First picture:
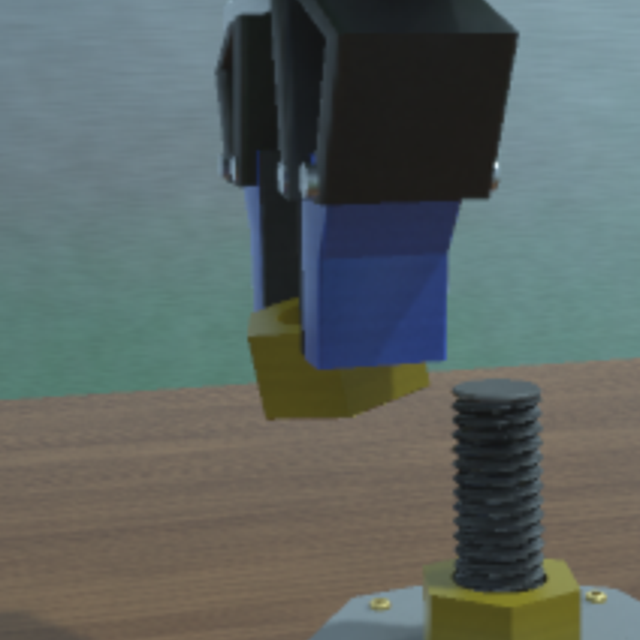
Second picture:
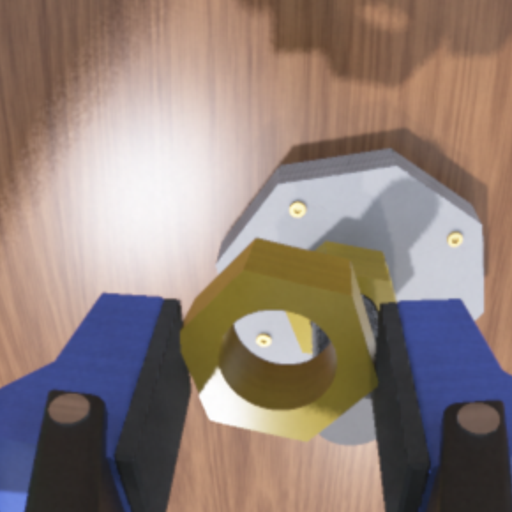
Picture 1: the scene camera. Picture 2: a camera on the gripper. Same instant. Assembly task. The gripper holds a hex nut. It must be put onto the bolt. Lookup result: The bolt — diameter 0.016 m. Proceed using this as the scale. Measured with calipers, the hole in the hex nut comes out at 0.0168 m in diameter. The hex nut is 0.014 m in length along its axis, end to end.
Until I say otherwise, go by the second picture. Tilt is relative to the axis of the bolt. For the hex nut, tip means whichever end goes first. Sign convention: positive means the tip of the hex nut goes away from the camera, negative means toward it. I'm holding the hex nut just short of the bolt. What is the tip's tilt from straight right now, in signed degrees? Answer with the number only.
11.4
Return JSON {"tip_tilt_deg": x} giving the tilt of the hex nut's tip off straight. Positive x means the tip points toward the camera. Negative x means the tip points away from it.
{"tip_tilt_deg": -11.4}
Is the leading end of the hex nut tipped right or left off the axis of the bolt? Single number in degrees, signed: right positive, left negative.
2.6
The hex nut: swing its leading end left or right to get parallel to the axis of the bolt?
left
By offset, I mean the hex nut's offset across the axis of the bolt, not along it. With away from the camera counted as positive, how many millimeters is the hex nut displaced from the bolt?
-30.3 mm
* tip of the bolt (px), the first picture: (496, 386)
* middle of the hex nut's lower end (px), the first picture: (346, 389)
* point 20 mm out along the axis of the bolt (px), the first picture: (494, 272)
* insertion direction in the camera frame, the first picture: [0.02, 1.00, 0.07]
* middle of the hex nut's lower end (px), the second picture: (285, 319)
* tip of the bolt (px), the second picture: (353, 422)
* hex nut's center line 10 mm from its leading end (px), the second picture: (279, 350)
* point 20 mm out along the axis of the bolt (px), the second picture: (360, 505)
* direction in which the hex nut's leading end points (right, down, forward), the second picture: [0.06, -0.15, 0.99]
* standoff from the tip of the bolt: 4.1 mm
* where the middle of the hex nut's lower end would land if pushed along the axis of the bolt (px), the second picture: (285, 304)
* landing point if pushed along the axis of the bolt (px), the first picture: (347, 415)
